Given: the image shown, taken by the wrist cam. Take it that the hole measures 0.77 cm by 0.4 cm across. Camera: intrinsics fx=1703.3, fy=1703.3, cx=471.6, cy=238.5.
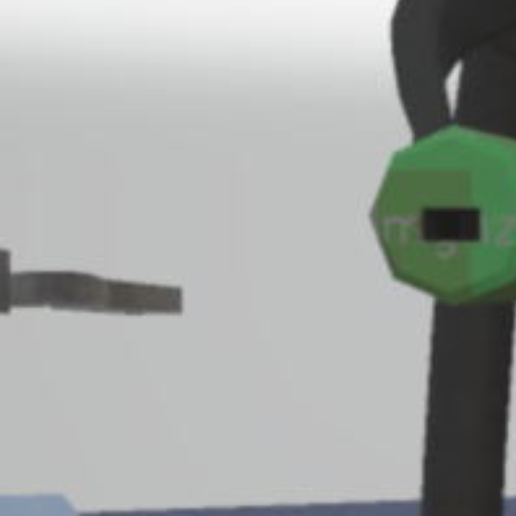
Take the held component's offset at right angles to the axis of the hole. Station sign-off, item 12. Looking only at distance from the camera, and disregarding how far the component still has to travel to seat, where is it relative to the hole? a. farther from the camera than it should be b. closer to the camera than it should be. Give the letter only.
a
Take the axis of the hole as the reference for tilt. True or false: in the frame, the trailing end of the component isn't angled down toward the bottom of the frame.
True
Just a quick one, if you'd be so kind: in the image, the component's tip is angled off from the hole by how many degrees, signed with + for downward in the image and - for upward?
+3.8°
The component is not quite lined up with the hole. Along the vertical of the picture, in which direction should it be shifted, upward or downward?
Upward
